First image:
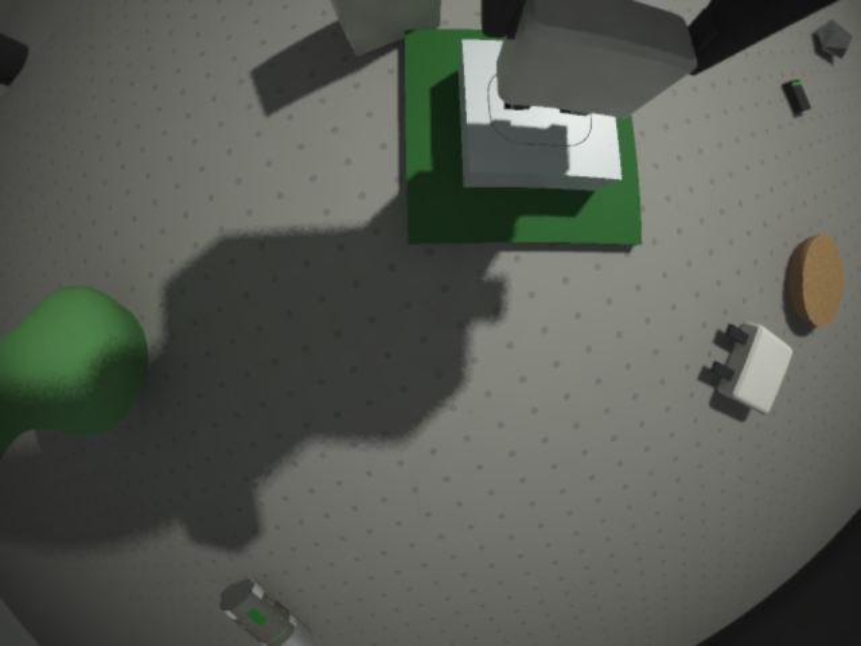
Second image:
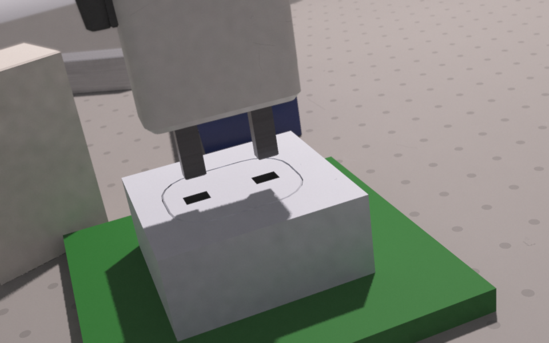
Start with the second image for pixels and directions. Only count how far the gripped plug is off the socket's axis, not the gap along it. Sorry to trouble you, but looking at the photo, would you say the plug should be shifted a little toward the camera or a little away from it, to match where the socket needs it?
away
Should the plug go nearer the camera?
No
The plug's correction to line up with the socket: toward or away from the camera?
Away
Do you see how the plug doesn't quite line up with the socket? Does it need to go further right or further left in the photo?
It needs to go further left.
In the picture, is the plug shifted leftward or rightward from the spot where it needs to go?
It's shifted rightward.
